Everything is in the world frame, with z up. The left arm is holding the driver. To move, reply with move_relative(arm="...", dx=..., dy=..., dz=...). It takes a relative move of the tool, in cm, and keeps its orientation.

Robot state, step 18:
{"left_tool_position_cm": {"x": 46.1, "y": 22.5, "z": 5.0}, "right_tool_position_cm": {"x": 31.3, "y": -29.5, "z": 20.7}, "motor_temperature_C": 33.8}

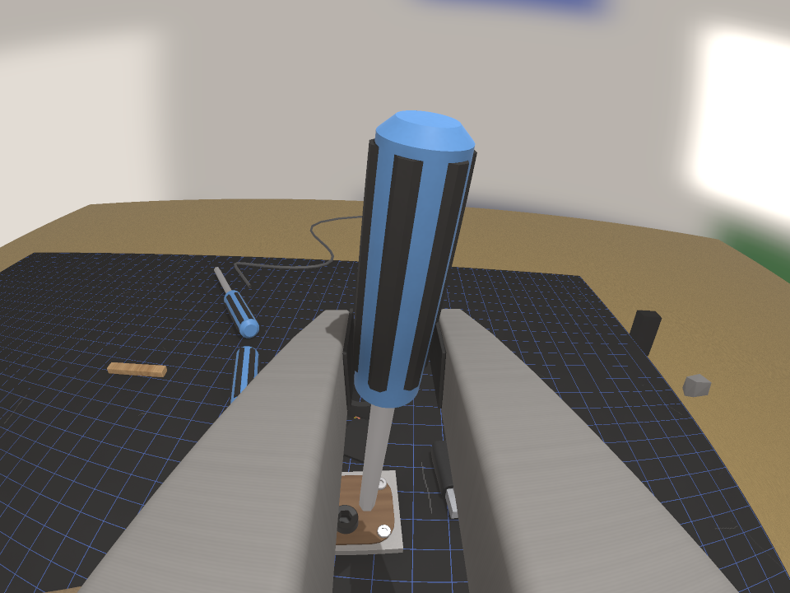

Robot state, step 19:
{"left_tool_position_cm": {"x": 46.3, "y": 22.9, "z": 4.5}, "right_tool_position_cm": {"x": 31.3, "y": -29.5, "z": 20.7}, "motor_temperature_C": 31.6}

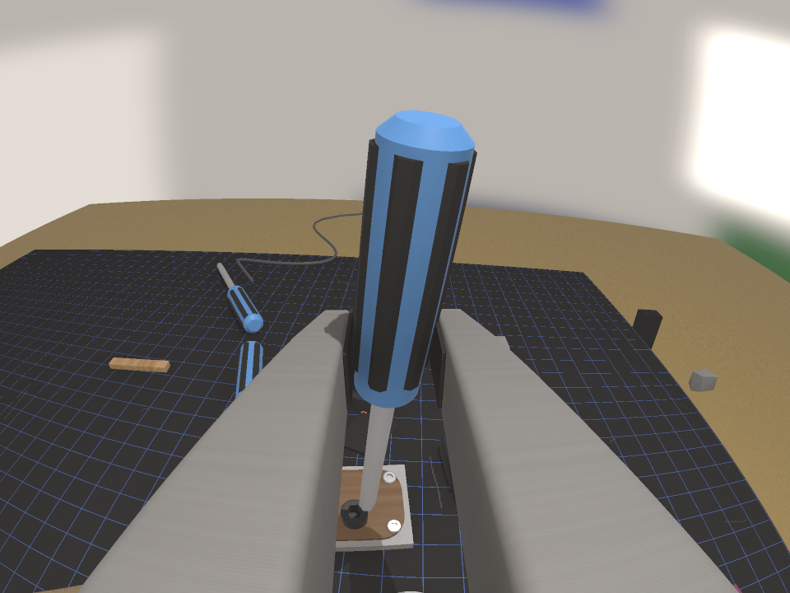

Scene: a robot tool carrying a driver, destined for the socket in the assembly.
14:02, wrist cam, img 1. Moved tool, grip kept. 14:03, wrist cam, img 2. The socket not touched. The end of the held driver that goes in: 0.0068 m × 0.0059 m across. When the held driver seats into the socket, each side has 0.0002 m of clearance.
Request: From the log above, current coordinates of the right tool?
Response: {"x": 31.3, "y": -29.5, "z": 20.7}

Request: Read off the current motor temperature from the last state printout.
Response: 31.6 C

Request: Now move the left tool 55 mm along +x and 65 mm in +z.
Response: move_relative(arm="left", dx=5.5, dy=0.0, dz=6.5)

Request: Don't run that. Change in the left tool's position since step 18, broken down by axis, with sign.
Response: {"x": 0.2, "y": 0.4, "z": -0.5}
